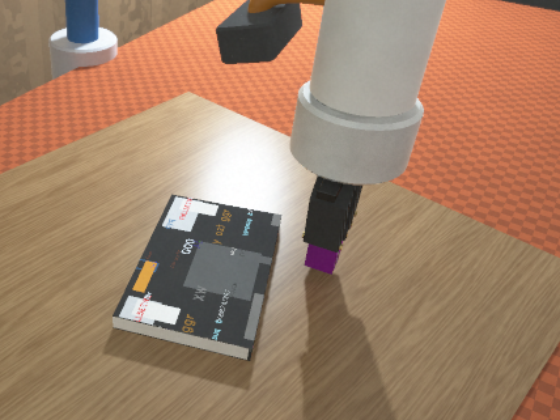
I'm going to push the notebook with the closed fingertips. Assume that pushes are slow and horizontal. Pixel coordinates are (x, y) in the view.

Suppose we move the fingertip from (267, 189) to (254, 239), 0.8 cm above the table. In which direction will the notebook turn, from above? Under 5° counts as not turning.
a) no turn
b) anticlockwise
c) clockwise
c
